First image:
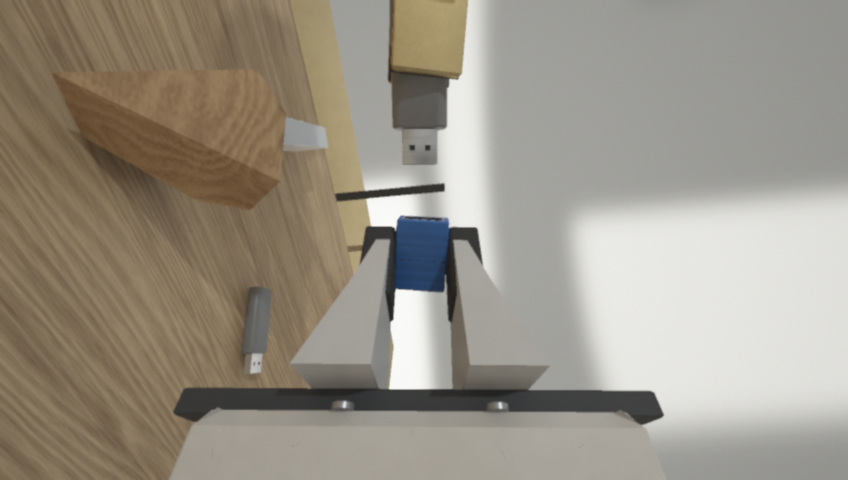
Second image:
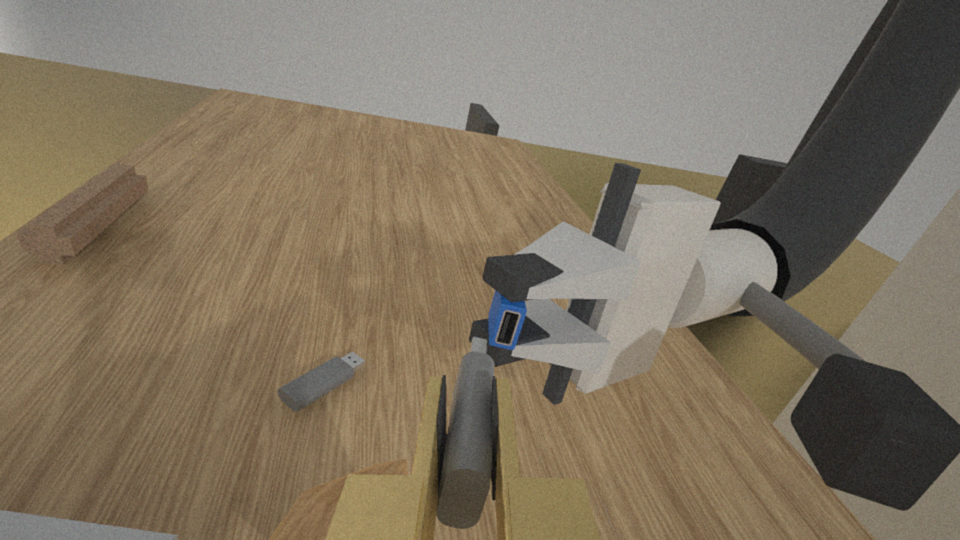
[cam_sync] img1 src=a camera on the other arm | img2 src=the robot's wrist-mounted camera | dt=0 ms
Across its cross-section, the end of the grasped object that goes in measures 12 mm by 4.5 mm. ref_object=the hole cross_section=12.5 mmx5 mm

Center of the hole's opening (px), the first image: (423, 218)
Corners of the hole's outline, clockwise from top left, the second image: (505, 311), (519, 314), (509, 344), (496, 341)
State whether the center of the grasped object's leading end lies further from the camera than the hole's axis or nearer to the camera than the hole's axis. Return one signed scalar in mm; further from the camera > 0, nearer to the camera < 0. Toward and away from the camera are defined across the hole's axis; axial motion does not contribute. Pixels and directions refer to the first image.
10.8
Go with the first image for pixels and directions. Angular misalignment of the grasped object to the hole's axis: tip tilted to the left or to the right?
Right
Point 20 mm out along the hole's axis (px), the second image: (510, 359)
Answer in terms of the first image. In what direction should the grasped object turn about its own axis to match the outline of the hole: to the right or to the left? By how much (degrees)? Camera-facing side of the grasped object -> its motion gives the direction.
Left, 1.3°
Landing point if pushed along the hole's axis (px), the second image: (476, 327)
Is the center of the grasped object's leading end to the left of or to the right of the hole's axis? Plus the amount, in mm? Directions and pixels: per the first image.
Left, 2.0 mm
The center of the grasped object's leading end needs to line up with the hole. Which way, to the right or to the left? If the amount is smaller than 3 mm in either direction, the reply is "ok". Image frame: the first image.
ok
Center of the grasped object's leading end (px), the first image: (420, 165)
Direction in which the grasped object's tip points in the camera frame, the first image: [0.01, 0.98, 0.21]
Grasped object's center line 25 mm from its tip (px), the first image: (419, 88)
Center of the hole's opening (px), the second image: (507, 328)
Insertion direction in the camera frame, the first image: [-0.05, 0.97, 0.23]
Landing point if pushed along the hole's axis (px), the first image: (418, 213)
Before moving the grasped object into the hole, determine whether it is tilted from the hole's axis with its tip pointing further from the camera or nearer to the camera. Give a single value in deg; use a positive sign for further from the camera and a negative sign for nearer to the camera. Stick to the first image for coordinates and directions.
-1.5
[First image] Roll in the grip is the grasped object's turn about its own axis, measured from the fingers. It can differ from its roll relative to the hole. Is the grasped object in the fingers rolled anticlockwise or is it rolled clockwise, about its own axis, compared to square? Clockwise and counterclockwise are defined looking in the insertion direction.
Clockwise
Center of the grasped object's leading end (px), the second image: (475, 353)
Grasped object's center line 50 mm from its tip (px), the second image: (463, 485)
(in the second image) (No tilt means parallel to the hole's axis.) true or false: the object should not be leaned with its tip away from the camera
false
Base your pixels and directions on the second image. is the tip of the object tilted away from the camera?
no
